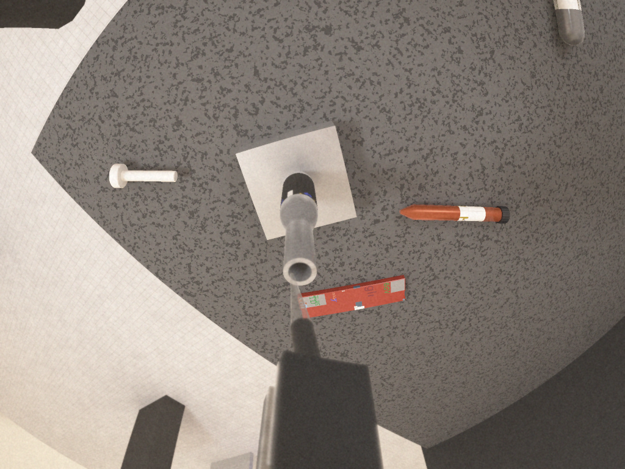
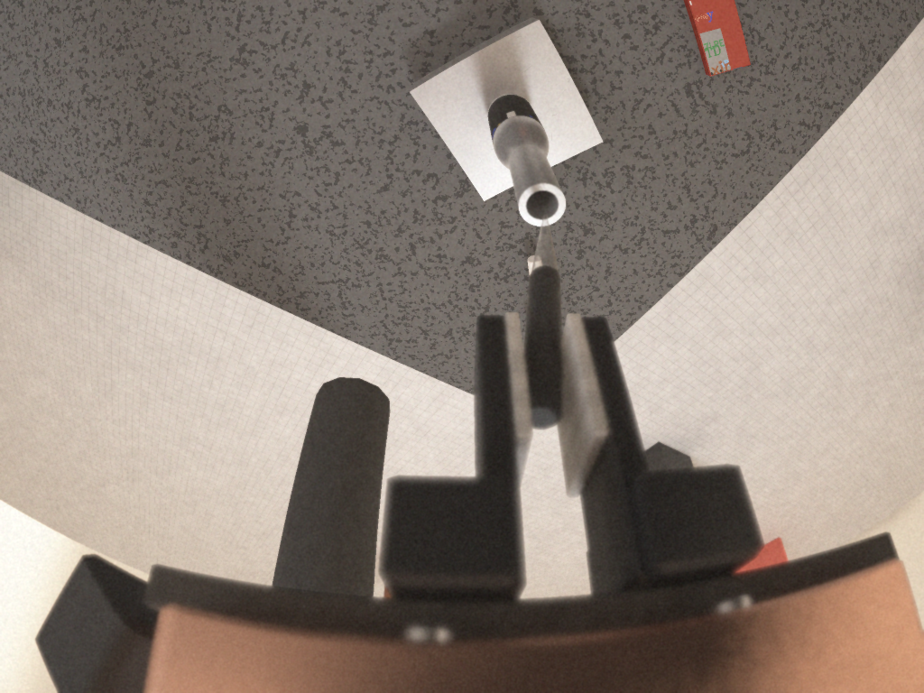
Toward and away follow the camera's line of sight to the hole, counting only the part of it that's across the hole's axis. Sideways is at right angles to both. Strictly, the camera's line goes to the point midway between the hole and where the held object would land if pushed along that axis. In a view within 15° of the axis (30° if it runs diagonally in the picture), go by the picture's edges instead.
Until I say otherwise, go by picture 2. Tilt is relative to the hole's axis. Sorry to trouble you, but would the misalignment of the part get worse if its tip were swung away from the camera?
Yes

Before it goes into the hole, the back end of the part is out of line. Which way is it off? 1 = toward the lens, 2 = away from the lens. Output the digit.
1

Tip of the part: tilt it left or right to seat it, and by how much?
Left by 7.0°

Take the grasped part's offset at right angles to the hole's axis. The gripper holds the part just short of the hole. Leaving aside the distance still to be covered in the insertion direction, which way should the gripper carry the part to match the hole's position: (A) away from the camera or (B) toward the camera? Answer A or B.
B

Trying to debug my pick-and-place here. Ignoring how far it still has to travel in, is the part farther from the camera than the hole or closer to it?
Farther

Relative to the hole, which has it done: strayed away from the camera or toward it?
away
